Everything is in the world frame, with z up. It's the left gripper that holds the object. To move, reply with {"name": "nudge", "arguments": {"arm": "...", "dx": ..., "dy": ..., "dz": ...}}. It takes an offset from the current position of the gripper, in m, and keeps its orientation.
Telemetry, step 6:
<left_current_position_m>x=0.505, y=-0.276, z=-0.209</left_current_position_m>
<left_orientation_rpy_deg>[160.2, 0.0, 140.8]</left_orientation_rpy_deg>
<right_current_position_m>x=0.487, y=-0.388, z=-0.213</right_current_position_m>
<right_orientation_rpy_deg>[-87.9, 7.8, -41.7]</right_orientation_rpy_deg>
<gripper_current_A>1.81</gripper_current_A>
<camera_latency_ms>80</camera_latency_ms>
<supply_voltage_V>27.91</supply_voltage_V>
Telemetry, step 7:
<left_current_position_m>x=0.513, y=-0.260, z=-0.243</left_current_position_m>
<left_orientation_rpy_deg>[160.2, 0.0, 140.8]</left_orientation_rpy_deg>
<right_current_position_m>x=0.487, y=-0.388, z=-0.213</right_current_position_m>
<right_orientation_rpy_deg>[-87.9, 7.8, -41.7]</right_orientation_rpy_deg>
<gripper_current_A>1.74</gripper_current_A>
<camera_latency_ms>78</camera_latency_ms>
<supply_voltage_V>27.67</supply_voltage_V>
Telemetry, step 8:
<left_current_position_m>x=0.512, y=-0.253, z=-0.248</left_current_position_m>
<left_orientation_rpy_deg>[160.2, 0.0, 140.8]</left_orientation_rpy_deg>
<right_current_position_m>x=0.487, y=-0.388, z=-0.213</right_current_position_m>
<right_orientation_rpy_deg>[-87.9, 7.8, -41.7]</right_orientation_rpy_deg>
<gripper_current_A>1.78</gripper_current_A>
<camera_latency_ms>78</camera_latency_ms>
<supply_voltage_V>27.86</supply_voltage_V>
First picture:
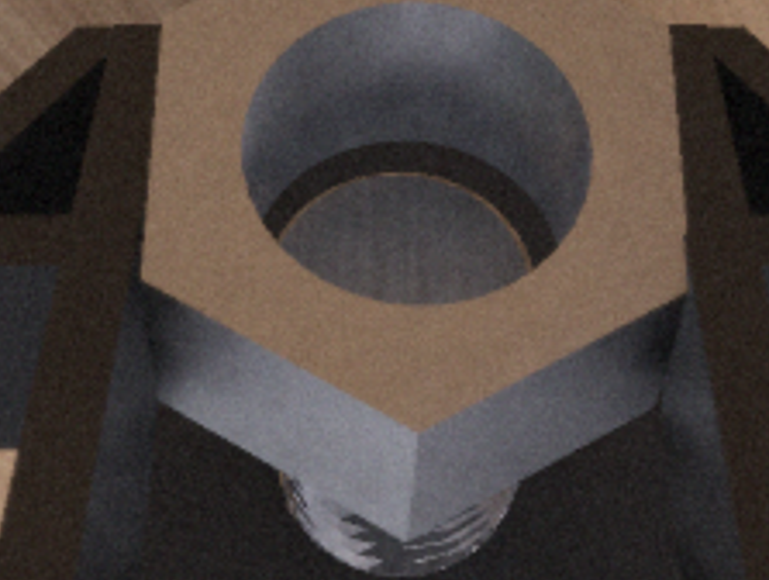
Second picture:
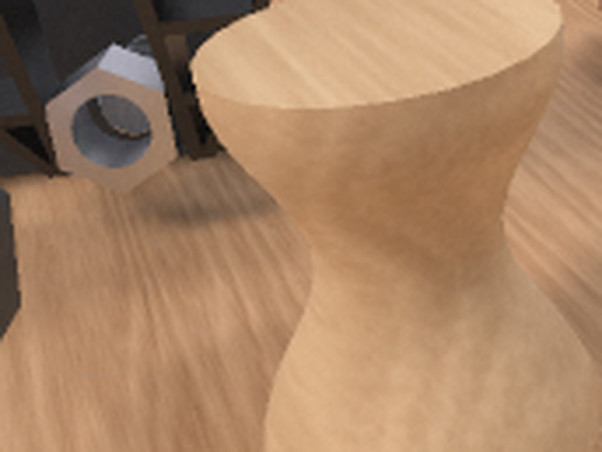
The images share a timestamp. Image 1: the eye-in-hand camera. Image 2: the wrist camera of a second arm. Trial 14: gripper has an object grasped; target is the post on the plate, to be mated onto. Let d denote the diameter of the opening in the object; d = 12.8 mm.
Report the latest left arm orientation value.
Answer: [160.2, 0.0, 140.8]

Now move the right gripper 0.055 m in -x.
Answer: {"name": "nudge", "arguments": {"arm": "right", "dx": -0.055, "dy": 0.000, "dz": 0.000}}

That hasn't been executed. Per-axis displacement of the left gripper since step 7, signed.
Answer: x=-0.001, y=0.007, z=-0.005
